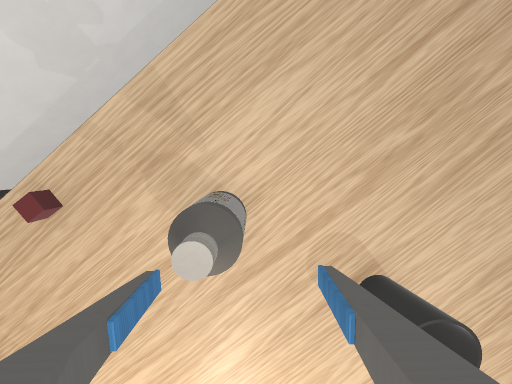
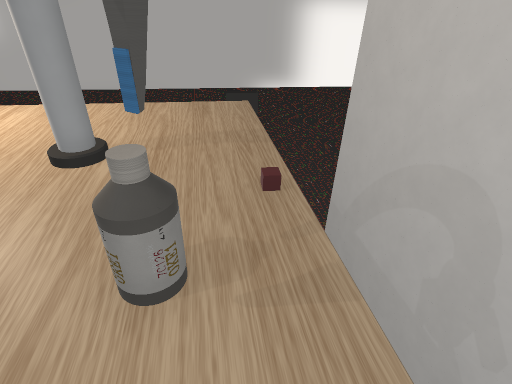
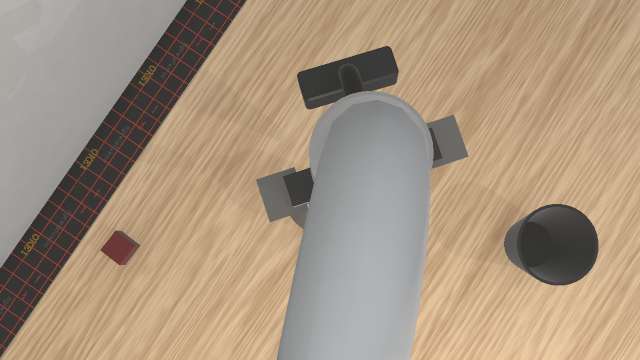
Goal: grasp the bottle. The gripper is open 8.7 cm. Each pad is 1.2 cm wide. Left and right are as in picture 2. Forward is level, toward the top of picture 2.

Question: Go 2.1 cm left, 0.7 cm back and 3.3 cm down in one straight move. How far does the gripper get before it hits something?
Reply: About 3.1 cm
